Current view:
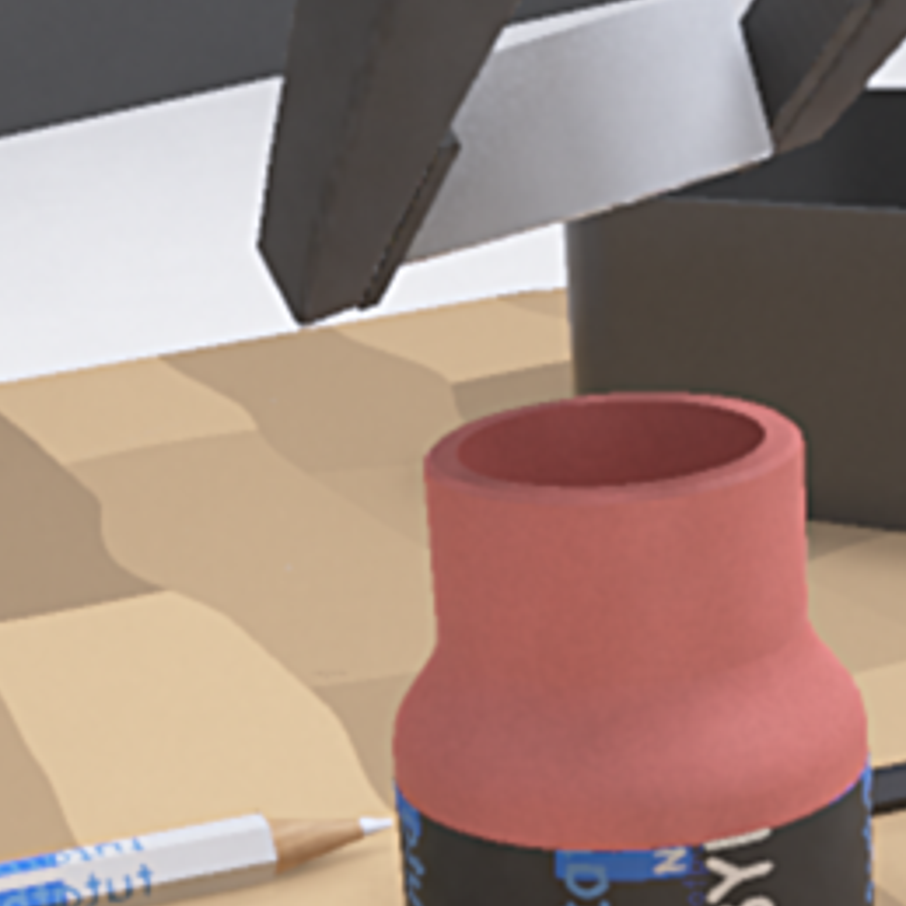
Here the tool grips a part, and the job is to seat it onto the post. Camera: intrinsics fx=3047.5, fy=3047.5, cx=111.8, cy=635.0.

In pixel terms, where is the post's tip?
(609, 441)
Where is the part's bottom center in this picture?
(564, 214)
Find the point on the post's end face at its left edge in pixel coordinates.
(430, 454)
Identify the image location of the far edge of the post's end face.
(606, 394)
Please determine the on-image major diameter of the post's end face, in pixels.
363 px
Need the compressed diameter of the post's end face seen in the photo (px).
99 px
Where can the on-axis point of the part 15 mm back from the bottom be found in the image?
(518, 50)
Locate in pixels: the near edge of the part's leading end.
(555, 224)
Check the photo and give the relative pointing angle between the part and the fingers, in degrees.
66 degrees
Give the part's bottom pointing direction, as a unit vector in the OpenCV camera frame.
[0.29, 0.95, 0.12]
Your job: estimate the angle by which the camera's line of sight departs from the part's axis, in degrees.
88 degrees
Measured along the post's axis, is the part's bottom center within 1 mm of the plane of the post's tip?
No
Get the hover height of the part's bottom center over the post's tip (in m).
0.019 m
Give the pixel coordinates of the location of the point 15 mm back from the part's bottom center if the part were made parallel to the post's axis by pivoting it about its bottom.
(554, 45)
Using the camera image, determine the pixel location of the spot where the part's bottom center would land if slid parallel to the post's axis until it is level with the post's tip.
(577, 425)
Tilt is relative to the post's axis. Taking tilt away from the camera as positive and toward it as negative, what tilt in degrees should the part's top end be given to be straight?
-10°
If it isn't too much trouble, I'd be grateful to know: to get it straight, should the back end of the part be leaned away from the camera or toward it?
Toward
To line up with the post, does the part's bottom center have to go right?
Yes
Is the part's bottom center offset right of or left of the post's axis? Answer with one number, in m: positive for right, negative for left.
-0.003
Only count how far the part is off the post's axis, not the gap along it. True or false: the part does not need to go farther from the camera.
True
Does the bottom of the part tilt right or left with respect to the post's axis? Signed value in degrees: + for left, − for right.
-12
